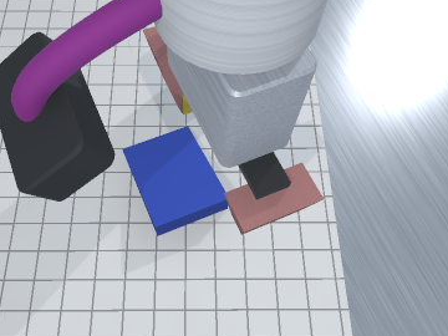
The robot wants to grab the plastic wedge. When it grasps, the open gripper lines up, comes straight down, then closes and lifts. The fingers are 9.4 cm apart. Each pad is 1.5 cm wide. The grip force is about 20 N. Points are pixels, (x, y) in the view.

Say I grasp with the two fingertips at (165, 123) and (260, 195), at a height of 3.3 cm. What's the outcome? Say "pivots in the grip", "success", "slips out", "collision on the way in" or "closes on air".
closes on air
